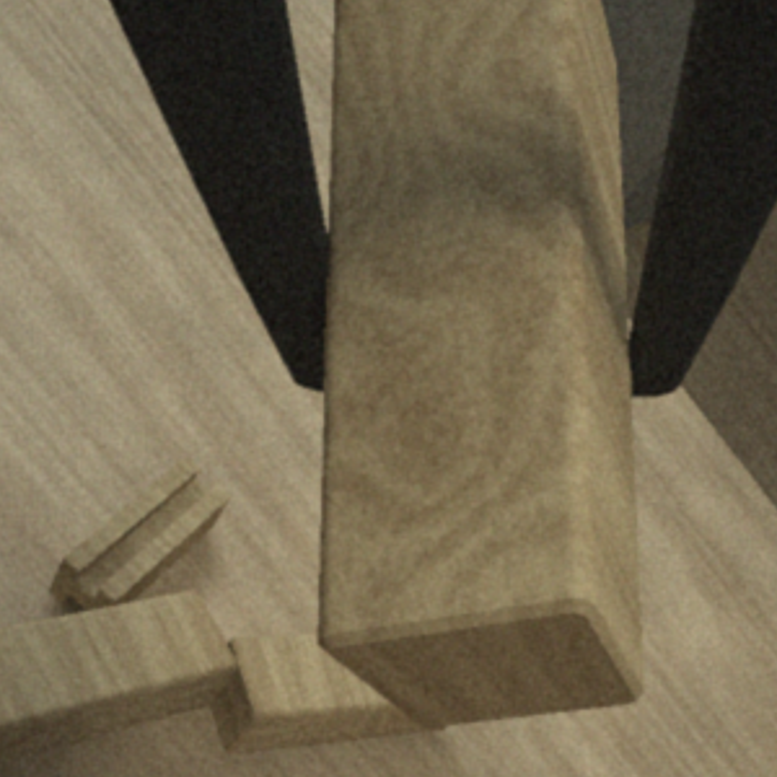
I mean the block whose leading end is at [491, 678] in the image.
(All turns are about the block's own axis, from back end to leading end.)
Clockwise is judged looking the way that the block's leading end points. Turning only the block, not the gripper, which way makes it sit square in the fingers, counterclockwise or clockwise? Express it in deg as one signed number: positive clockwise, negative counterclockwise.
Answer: -19

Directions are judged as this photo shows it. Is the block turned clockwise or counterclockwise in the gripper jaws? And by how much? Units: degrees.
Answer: Counterclockwise, 19°

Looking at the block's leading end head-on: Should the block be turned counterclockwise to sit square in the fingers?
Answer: No

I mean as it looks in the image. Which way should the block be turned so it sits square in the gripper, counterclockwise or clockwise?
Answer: Clockwise
